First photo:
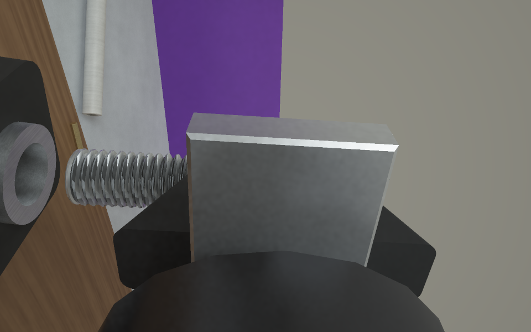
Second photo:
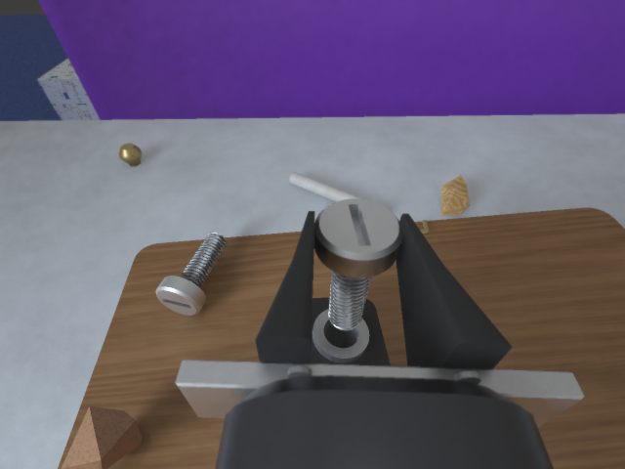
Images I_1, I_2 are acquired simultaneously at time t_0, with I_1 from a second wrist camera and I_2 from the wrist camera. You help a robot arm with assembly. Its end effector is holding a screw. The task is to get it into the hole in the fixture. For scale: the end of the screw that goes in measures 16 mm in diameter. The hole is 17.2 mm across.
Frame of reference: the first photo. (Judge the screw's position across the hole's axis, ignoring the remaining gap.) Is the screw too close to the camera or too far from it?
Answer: Too far
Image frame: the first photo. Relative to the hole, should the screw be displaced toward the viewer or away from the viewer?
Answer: Toward the viewer
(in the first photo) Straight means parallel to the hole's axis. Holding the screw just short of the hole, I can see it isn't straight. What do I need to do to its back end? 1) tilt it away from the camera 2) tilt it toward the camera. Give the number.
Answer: 1
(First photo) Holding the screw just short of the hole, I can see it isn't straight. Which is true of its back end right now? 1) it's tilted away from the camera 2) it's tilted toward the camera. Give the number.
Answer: 2
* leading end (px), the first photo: [77, 176]
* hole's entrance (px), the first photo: [32, 174]
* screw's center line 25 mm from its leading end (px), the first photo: [168, 181]
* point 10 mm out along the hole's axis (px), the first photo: [70, 179]
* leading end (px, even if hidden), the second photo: [345, 316]
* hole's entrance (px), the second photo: [341, 331]
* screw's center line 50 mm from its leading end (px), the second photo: [356, 241]
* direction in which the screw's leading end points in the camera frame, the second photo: [-0.01, 0.70, 0.71]
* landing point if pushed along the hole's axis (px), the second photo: [341, 328]
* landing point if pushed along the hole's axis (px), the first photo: [35, 171]
